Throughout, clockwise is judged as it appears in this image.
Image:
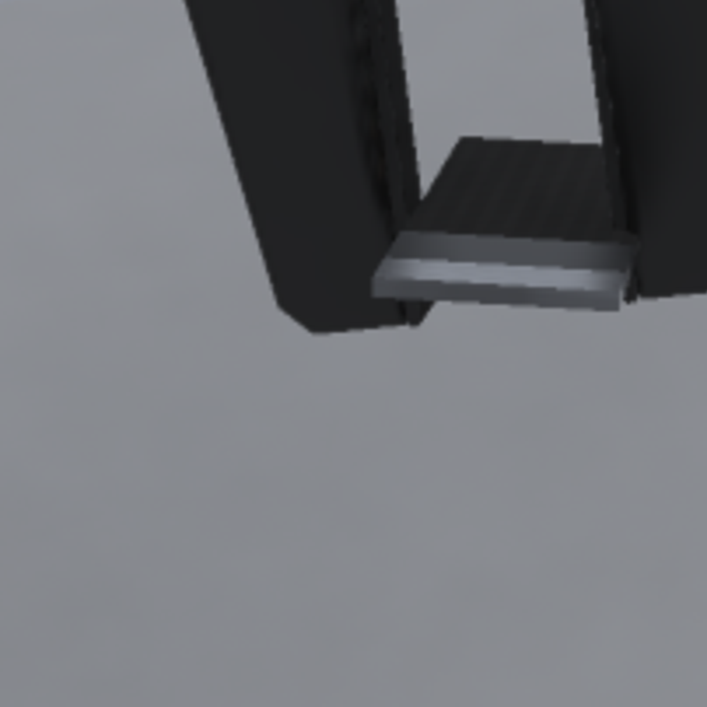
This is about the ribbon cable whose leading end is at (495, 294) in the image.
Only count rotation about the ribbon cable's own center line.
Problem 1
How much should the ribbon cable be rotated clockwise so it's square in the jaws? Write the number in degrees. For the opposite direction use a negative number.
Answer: -10
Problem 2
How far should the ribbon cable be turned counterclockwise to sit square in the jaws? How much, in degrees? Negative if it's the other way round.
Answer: +10
